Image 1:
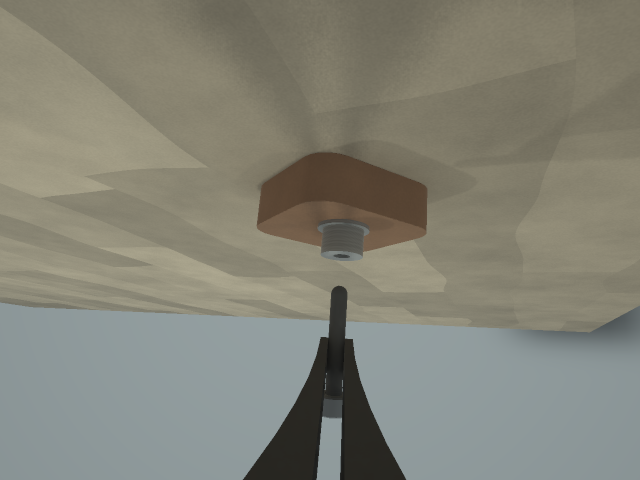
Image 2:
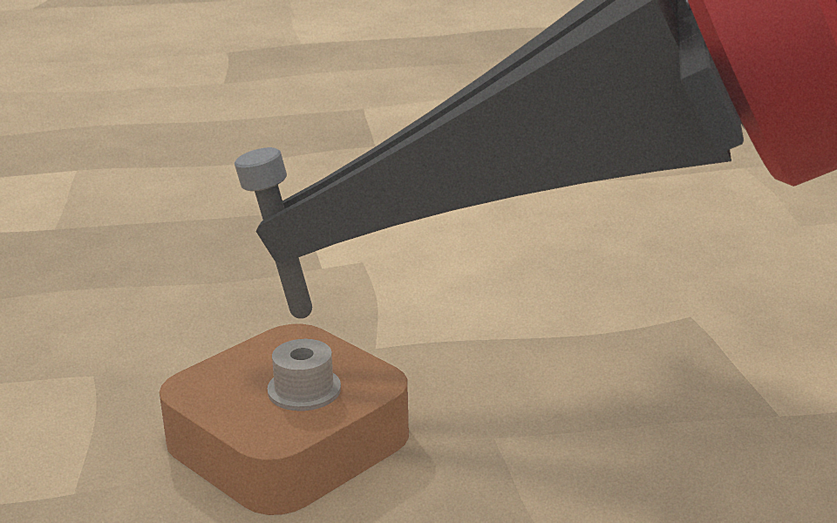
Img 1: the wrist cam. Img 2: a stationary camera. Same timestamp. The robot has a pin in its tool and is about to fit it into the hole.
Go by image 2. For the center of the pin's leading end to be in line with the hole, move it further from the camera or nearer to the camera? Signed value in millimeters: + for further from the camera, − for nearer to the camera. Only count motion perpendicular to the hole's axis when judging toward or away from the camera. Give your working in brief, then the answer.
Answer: Image 2: tip at [303, 317], hole at [301, 353]
Image 1: tip at [339, 285], hole at [341, 256]
Let g be the gap along the axis, d the offset away from image 2's camera, and s the offset to the right in image 2
s ≈ 1.2 mm
In image 2 it looks 9.9 mm out along the axis: 0.86 g + 0.51 d = 9.9
In image 1 it looks 0.1 mm across the axis (right is positive): -0.96 d - 0.29 s = 0.1
Solving: g = 11.8 mm, d = -0.5 mm
=> 0.5

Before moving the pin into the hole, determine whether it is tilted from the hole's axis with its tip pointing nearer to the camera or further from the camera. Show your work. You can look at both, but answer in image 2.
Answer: Tip at [303, 317]
30 mm back along its center line: [274, 216]
If it were straight, that would be at [296, 215]
The difference has a component of 2.2 px further from the camera
At about 1.59 px/mm, that's 2.2 / 1.59 = 1.4 mm
Its rear end leans asin(1.4 / 30) = 3° that way, so its tip points nearer to the camera
=> nearer

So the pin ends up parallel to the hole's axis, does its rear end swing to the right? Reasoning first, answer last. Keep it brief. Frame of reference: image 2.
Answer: Tip at [303, 317]
30 mm back along its center line: [274, 216]
If it were straight, that would be at [296, 215]
The difference has a component of 22.1 px to the left
At about 3.89 px/mm, that's 22.1 / 3.89 = 5.7 mm
Its rear end leans asin(5.7 / 30) = 11° that way, so its tip points to the right
=> yes
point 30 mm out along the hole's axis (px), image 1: [336, 335]
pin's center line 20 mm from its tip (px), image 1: [336, 339]
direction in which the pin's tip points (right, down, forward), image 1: [0.06, -1.00, 0.07]
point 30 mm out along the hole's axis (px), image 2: [294, 256]
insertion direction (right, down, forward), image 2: [0.02, 0.89, 0.45]
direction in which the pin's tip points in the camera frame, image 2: [0.21, 0.88, 0.42]
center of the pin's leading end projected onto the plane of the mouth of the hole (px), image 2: [306, 354]
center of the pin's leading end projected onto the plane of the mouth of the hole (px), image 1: [341, 255]
